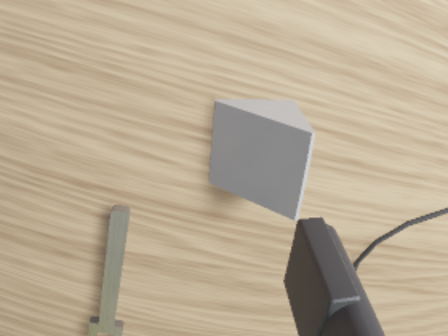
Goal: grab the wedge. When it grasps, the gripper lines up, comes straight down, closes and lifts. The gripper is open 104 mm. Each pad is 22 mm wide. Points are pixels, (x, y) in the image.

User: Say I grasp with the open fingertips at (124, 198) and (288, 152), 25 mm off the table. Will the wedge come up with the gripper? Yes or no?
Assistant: No
